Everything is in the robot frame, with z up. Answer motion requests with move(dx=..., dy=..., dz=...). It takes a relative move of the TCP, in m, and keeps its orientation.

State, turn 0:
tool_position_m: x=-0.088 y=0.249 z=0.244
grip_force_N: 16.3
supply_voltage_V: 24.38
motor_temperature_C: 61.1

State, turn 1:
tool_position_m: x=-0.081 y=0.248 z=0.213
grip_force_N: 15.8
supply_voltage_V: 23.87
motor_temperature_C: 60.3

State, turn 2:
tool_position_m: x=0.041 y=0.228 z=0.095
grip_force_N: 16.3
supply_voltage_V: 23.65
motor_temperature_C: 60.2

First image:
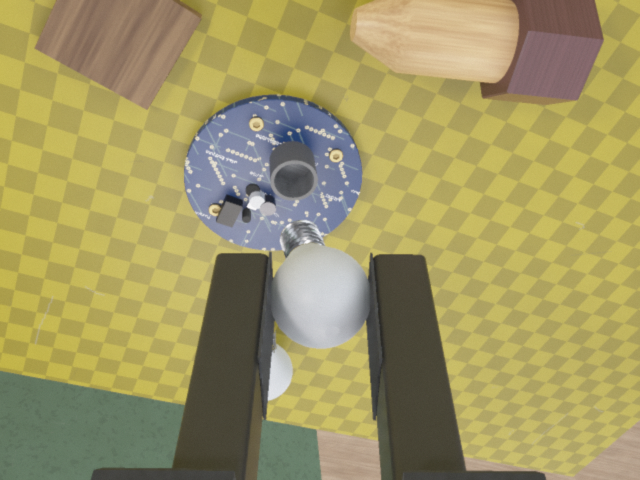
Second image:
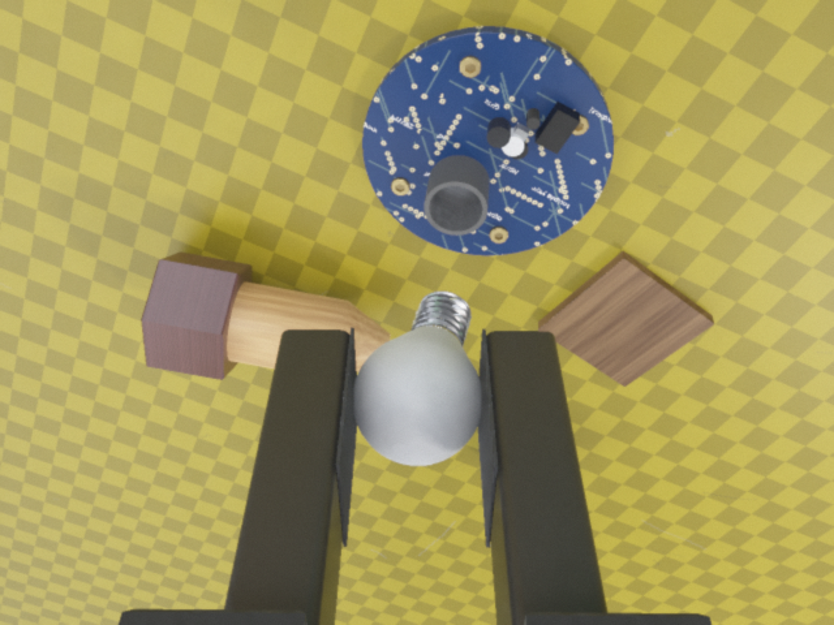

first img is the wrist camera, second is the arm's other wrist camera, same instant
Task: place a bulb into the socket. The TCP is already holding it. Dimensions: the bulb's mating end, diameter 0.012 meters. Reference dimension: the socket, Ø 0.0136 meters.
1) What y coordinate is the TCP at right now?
0.228
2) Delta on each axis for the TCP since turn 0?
x=0.129 y=-0.021 z=-0.149
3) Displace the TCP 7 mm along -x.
move(dx=-0.007, dy=0.000, dz=0.000)
